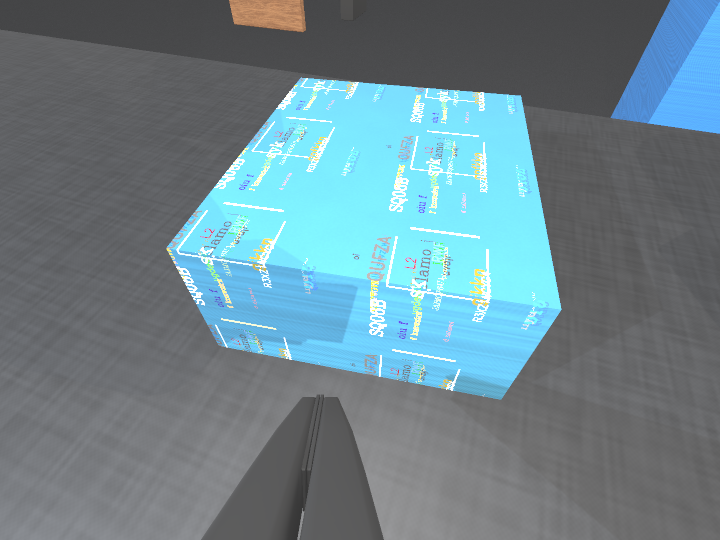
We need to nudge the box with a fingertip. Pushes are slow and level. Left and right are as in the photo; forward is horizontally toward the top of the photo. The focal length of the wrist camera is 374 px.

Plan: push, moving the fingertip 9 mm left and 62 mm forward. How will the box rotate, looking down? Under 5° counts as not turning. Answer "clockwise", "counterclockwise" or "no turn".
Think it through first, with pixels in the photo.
The push goes from [320, 410] to [309, 244].
In the photo, it goes mostly up.
The center of mass is at [383, 209]. Projected to the push's height, it's at [384, 182].
The push's line passes left of the center of mass.
Pushing up, left of the center of mass, turns it clockwise.
Answer: clockwise

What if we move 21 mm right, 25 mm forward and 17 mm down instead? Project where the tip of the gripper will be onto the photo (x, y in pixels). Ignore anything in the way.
[390, 356]
